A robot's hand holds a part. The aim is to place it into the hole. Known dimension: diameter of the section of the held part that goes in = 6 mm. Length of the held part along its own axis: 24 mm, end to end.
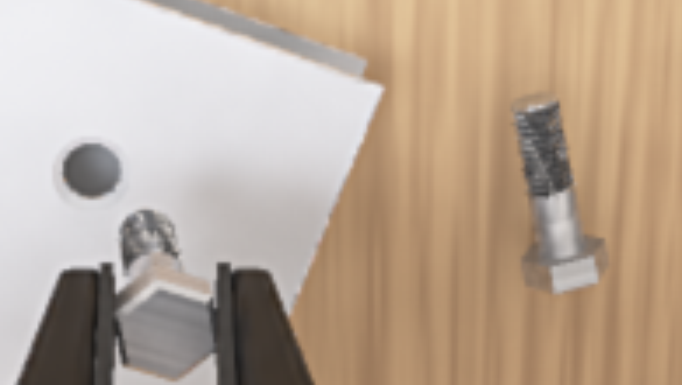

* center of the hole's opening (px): (91, 174)
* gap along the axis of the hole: 20 mm
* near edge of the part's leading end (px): (145, 207)
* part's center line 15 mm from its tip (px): (158, 294)
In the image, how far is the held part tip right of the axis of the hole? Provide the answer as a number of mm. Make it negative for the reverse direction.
6
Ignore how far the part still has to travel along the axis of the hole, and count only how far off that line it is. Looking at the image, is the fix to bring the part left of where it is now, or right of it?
The fix is to bring it left.
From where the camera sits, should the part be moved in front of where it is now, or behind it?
in front
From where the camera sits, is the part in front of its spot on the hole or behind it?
behind
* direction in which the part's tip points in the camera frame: [-0.09, -0.42, 0.90]
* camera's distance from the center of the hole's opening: 20.4 cm
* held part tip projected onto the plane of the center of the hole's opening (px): (141, 178)
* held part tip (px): (145, 233)
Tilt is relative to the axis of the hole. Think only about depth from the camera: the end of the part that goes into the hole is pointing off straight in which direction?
Toward the camera
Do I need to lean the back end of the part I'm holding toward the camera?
Yes.
